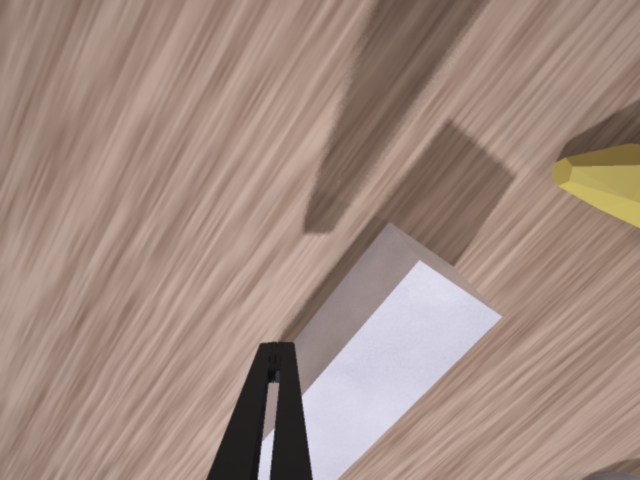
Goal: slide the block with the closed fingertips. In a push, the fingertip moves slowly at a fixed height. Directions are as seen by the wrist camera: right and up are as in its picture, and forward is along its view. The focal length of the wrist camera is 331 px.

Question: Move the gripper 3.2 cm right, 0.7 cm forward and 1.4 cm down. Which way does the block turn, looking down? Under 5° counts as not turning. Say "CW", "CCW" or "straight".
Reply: CW

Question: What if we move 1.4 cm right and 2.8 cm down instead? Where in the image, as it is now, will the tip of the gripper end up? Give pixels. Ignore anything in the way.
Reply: (314, 419)
